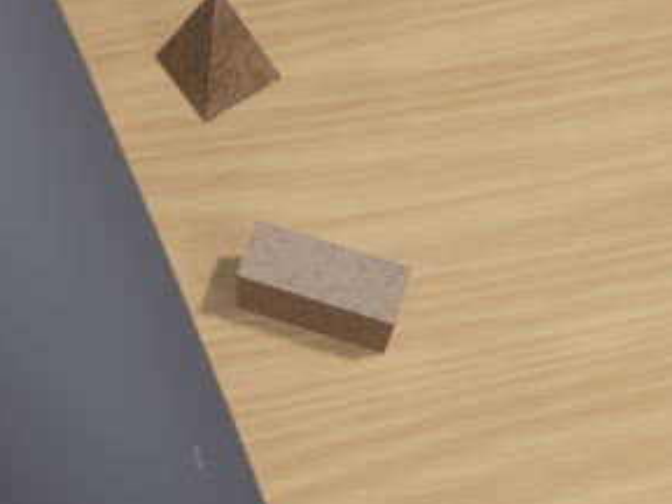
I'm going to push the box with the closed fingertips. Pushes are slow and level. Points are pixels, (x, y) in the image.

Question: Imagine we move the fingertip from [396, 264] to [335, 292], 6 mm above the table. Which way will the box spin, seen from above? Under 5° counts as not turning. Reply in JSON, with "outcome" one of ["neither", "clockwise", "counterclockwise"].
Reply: {"outcome": "clockwise"}
